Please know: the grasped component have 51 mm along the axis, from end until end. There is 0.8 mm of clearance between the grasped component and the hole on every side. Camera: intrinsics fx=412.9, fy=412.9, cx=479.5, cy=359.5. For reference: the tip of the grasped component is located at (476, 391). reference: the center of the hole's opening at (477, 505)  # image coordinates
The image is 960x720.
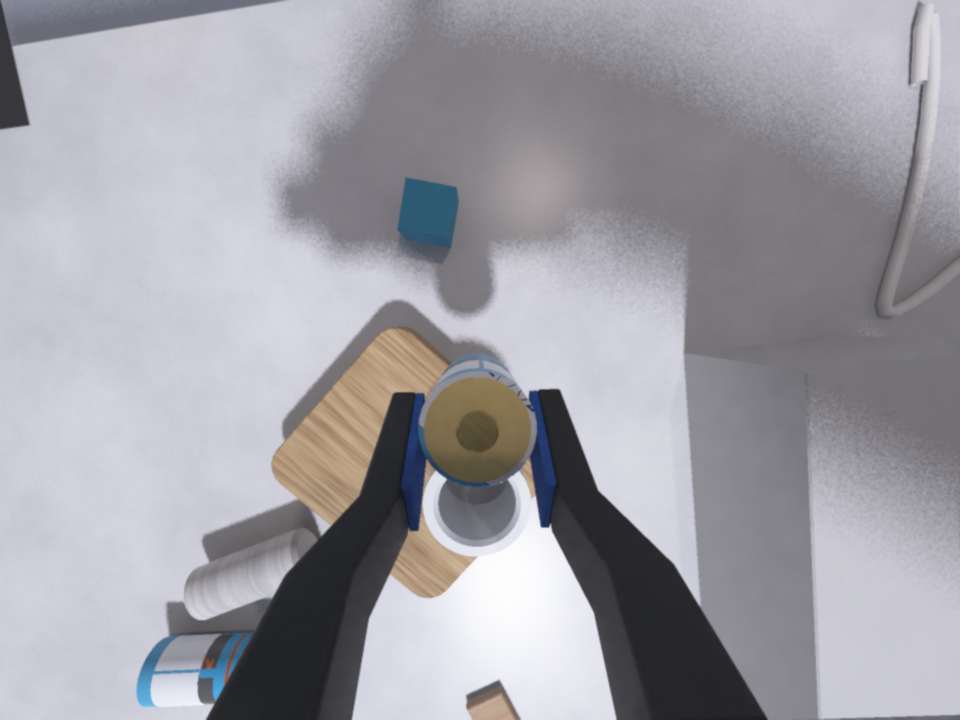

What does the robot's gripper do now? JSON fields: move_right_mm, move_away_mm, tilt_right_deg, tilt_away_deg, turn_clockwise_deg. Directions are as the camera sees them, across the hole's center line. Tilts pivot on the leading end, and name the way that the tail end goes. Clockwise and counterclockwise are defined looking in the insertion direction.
{"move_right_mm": -0.4, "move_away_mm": 40.3, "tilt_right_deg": 0, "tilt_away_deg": 0, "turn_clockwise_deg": 0}
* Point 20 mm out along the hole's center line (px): (477, 534)
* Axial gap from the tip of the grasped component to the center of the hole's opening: 1 mm
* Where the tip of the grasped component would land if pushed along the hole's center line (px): (476, 391)
